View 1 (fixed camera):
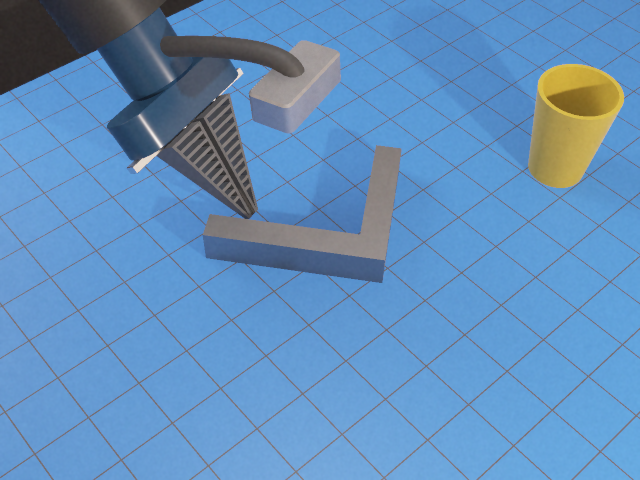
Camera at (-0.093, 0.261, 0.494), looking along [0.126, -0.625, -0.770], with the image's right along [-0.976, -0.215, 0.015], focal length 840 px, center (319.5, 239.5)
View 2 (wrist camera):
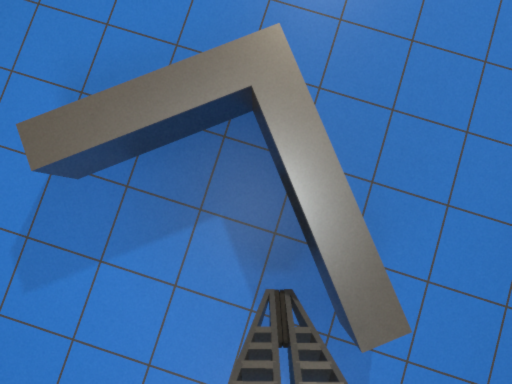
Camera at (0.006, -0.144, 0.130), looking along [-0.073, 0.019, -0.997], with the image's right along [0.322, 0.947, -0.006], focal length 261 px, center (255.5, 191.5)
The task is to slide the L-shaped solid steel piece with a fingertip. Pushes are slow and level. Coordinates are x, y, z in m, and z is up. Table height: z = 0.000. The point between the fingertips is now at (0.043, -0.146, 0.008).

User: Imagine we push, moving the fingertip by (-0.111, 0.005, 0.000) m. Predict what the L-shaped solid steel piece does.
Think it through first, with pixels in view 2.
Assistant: The push goes from (278, 292) to (212, 67).
In view 2, it goes mostly up.
The center of mass is at (242, 155).
The push's line passes through the center of mass.
Pushing up, through the center of mass, slides it with almost no turn.
Answer: It slides along with almost no turn.
